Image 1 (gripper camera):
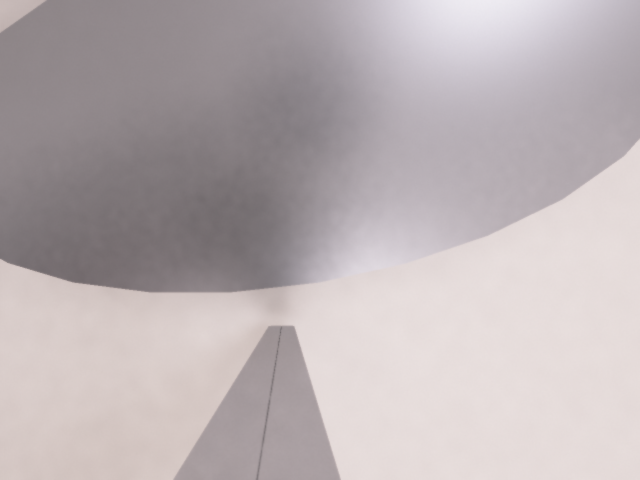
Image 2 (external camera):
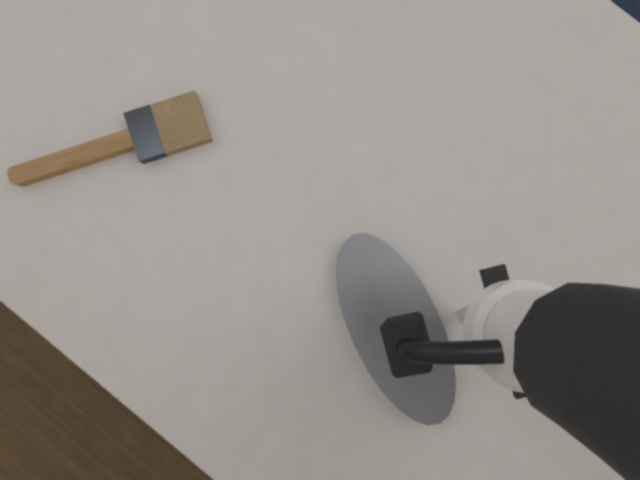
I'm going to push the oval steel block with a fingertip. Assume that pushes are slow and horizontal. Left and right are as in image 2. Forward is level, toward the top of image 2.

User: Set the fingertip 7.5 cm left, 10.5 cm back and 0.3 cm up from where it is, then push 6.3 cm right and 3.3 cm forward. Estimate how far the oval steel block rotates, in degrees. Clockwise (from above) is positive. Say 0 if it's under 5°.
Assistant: -23
